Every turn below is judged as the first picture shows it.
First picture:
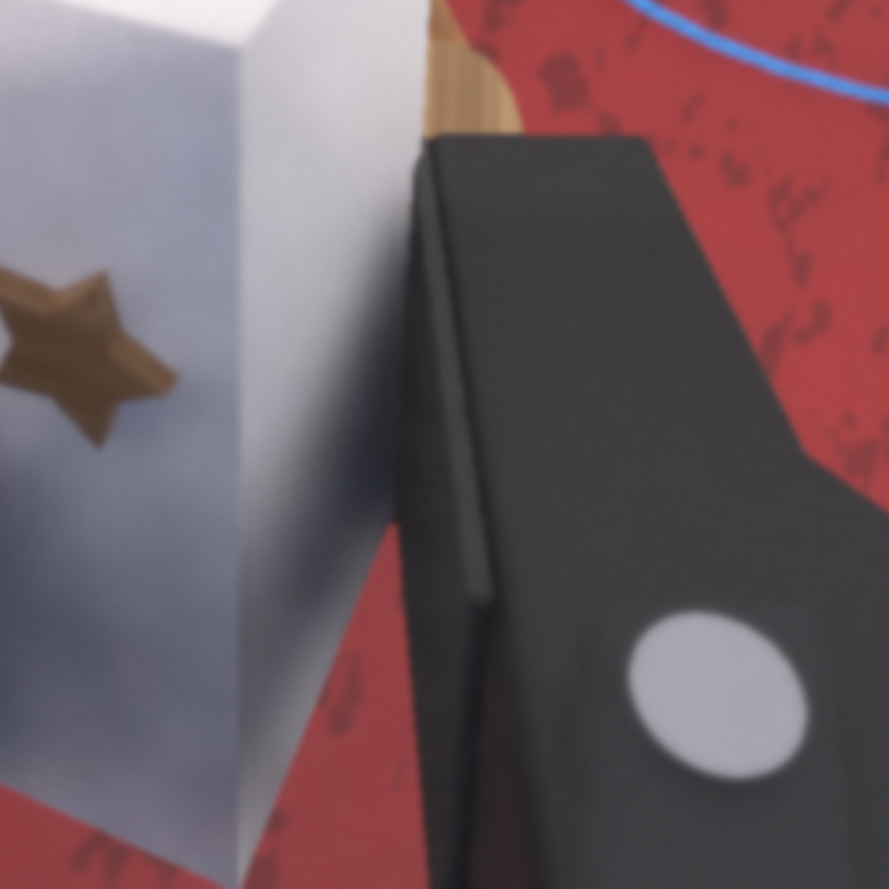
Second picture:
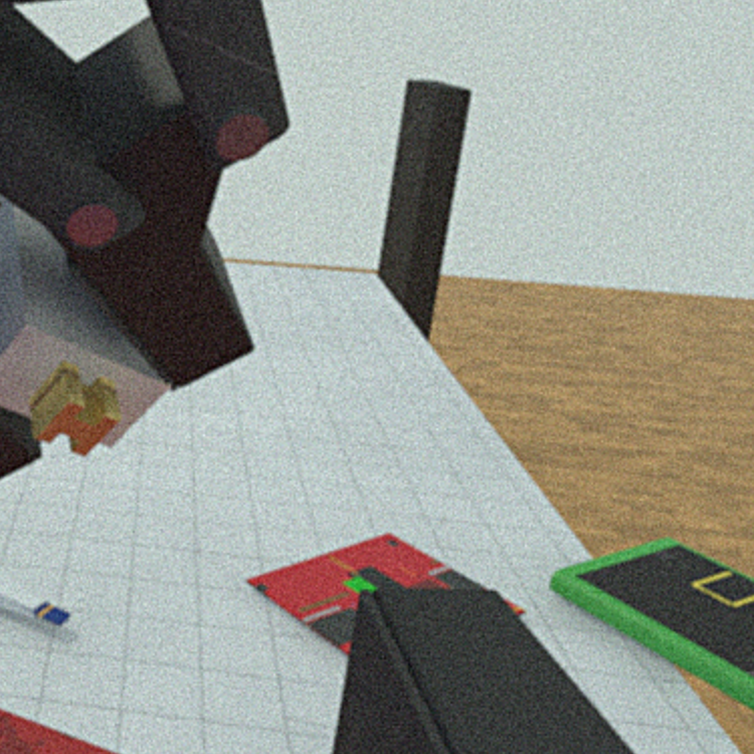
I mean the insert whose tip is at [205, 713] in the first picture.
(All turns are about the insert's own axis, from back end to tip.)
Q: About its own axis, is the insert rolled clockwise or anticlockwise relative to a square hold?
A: Clockwise
